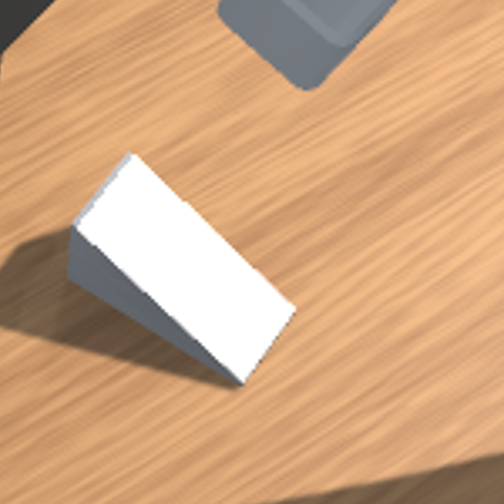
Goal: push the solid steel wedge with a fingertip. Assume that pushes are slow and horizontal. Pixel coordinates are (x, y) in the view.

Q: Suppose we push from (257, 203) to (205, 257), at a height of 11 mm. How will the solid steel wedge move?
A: It slides, and turns clockwise by about 10° (seen from above).
